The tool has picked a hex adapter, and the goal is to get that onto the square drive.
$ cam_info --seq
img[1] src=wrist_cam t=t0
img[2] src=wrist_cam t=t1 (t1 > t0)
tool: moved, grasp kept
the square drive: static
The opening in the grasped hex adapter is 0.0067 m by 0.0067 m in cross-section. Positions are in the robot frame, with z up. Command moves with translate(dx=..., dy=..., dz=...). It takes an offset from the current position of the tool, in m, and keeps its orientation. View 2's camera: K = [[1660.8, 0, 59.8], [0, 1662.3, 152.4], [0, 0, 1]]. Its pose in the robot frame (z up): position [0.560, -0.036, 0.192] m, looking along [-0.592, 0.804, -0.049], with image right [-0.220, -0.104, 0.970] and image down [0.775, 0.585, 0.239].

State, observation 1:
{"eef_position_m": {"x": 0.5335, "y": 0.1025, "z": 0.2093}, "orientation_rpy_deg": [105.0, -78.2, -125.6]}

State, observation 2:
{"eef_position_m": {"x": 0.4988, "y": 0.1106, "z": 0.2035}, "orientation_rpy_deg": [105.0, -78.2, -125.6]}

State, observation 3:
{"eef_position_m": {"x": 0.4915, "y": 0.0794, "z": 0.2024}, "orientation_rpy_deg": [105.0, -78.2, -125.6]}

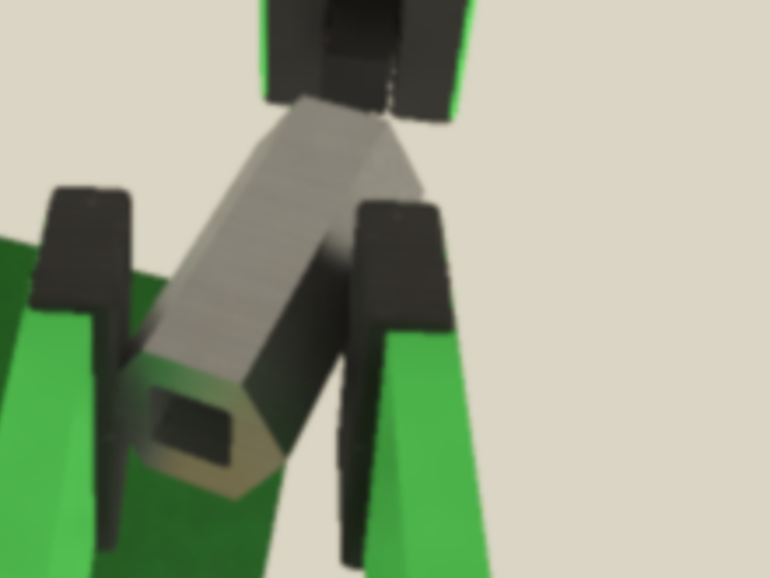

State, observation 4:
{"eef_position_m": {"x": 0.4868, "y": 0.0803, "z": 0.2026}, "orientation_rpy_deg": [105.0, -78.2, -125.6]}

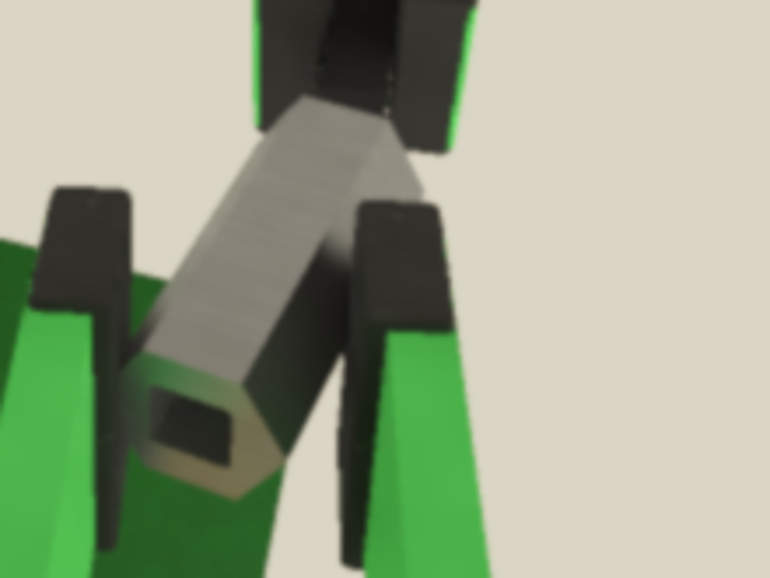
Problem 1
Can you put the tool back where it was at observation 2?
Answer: translate(dx=0.0120, dy=0.0303, dz=0.0009)
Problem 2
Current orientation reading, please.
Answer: [105.0, -78.2, -125.6]
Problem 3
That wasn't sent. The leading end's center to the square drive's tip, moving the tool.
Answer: translate(dx=-0.0064, dy=0.0012, dz=0.0003)
